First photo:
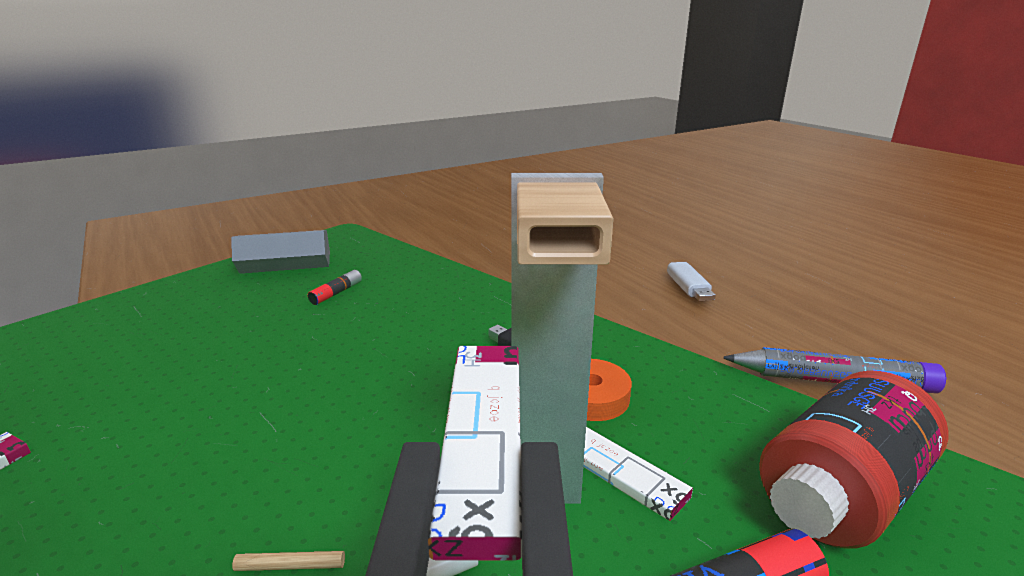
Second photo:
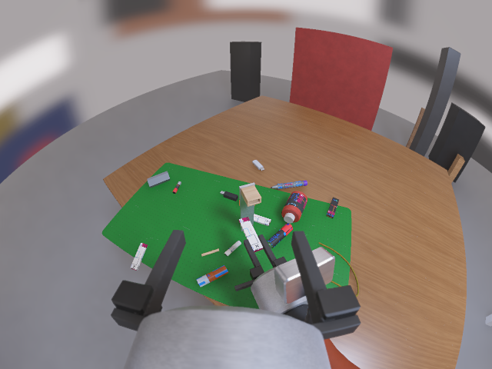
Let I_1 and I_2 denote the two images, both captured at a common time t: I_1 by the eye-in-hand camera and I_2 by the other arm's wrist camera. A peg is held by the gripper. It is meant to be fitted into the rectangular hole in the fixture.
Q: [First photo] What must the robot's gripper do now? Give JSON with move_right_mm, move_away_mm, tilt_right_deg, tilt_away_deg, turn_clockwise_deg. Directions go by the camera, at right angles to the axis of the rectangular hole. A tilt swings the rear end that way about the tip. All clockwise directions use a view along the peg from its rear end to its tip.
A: {"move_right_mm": 23.7, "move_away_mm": -35.1, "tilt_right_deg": 0, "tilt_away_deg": 0, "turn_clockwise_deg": 0}
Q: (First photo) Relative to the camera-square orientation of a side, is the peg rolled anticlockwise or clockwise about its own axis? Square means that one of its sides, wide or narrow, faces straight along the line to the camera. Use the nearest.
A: anticlockwise
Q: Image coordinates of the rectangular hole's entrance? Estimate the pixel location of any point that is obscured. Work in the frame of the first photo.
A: (564, 241)
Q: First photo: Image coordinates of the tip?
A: (488, 355)
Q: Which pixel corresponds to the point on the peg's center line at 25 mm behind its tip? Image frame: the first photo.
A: (484, 406)
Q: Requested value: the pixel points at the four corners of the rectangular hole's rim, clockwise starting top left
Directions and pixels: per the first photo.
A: (529, 227), (600, 227), (599, 254), (529, 254)
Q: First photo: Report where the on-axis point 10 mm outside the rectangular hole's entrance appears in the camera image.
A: (567, 255)
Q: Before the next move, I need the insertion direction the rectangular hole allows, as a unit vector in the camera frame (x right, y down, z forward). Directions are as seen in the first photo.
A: [0.00, -0.44, 0.90]
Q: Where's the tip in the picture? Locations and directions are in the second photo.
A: (243, 219)
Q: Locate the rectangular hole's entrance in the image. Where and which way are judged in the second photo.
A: (254, 202)
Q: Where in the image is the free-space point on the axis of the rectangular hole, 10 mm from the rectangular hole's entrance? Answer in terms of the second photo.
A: (256, 206)
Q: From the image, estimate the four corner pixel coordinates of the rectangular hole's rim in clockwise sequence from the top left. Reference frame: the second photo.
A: (249, 202), (259, 199), (259, 202), (249, 205)
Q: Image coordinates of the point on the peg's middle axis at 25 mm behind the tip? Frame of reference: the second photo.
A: (248, 229)
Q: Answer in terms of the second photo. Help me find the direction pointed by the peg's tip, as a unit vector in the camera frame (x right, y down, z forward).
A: [-0.36, -0.63, 0.68]
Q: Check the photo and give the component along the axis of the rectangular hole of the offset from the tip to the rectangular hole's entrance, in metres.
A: 0.002
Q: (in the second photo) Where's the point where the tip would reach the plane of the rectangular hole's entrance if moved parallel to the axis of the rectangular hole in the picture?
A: (243, 218)
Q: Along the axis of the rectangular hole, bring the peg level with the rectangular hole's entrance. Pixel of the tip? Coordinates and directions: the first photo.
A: (488, 351)
